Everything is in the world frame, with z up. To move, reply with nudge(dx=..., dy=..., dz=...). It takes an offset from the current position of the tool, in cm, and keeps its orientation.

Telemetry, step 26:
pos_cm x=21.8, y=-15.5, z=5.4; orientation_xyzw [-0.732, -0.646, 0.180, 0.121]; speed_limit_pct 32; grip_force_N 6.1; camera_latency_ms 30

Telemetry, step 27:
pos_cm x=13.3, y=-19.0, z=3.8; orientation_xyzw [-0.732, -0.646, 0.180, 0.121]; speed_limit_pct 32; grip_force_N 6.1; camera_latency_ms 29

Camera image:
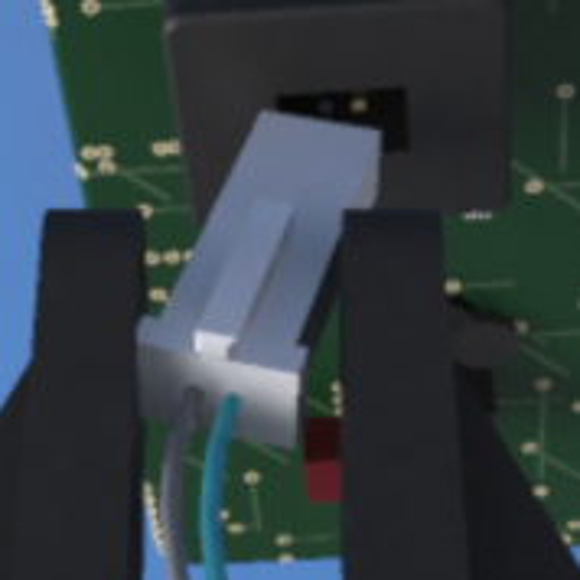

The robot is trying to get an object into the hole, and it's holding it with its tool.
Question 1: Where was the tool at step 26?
x=21.8, y=-15.5, z=5.4
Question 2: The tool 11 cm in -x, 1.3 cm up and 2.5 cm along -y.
nudge(dx=-11.0, dy=-2.5, dz=1.3)
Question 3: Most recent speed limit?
32%
